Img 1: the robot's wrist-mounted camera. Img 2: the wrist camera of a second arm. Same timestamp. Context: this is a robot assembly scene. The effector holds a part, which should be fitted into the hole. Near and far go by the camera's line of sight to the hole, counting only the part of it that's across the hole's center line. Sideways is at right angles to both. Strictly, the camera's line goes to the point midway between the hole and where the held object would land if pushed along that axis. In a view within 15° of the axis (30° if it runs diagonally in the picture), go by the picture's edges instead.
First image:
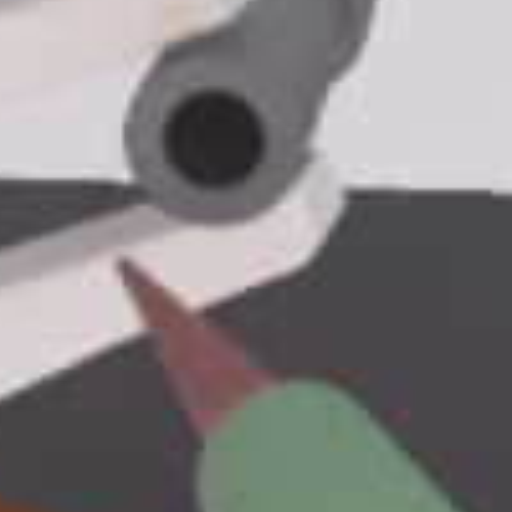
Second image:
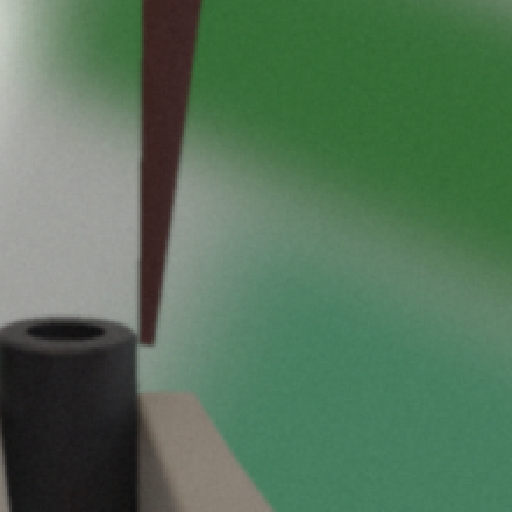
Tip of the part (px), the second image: [146, 345]
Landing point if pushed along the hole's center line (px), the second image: [146, 356]
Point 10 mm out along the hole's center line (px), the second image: [64, 226]
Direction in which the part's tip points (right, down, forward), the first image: [-0.31, -0.16, 0.94]
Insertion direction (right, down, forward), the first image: [0.06, -0.17, 0.98]
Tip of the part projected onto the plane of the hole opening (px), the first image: [126, 261]
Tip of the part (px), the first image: [124, 265]
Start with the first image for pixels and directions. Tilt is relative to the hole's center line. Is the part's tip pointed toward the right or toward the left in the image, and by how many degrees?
Toward the left, 19°
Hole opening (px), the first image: [214, 140]
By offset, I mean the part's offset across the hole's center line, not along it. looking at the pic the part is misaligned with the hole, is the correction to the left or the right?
to the right
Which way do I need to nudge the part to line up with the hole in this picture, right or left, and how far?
Right, 2 mm
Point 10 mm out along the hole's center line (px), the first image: [197, 175]
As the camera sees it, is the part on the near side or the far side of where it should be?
the far side
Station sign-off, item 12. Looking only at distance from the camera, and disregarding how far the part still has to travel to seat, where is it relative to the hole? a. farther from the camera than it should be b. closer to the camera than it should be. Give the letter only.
a
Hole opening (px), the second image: [65, 331]
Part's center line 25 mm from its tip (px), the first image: [207, 370]
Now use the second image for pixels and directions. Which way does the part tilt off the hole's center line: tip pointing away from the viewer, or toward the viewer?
Toward
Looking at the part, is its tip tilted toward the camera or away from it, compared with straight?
toward
